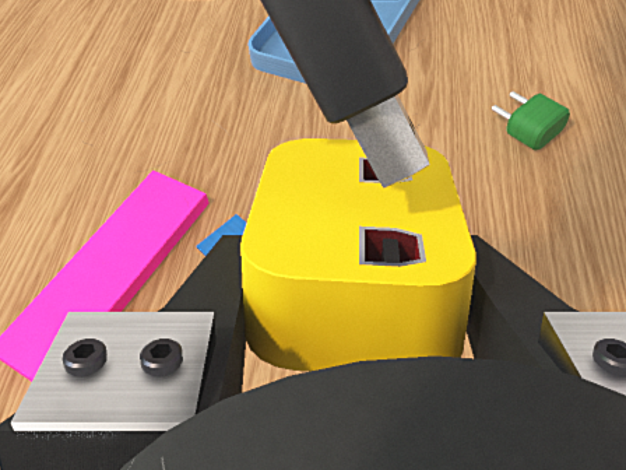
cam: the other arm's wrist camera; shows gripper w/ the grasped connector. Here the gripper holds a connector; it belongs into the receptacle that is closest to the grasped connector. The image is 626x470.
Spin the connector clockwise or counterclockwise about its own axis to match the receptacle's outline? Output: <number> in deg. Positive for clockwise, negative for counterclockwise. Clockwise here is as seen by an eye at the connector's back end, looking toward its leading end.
-0.7
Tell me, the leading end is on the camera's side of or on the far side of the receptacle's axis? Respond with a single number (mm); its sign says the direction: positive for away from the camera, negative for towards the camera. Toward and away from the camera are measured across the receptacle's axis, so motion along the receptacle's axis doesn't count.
+8
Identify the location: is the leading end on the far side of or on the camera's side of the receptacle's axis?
far side
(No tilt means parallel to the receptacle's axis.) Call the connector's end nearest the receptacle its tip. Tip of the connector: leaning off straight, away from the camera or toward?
Toward
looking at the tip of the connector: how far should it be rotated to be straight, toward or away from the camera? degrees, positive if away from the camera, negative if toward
+2.8°
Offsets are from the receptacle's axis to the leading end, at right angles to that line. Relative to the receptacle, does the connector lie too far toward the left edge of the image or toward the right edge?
It lies too far toward the right edge.
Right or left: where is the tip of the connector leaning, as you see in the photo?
right
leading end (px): (405, 168)
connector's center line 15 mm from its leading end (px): (359, 80)
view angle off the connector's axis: 69.9°
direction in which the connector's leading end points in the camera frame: [0.48, 0.85, 0.23]
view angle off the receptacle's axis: 57.0°
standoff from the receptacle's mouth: 8 mm
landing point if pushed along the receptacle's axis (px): (402, 218)
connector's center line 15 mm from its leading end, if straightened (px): (413, 71)
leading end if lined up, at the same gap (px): (395, 194)
